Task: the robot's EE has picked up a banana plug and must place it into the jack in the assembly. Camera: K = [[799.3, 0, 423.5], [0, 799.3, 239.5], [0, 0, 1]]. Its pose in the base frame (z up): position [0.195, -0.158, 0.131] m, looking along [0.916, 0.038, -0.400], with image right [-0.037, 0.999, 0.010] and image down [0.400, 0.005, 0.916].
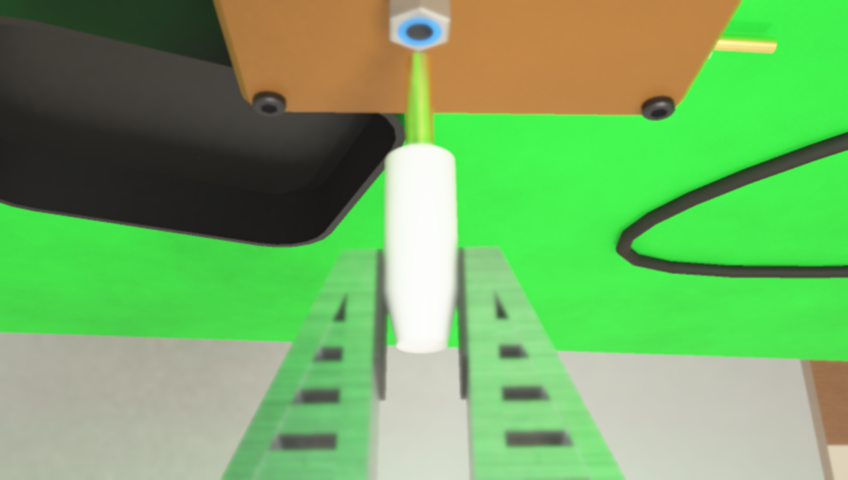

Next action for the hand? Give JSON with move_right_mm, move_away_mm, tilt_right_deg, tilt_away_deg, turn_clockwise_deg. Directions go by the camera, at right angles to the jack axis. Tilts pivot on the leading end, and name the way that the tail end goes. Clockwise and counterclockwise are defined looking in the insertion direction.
{"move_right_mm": 0.1, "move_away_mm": 0.0, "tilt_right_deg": 0, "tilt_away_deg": 0, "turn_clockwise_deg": 0}

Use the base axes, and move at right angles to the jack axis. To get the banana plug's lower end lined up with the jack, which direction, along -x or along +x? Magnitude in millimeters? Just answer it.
0 mm

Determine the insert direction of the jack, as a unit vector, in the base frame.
[0.00, 0.00, -1.00]

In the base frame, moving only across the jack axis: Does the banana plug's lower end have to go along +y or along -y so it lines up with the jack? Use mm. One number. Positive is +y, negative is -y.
0
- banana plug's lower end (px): [419, 57]
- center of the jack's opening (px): [419, 32]
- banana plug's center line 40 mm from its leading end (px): [421, 310]
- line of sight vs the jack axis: 52°
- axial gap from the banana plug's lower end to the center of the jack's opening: 5 mm
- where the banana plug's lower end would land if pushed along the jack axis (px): [418, 31]
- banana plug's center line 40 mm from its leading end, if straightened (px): [421, 310]
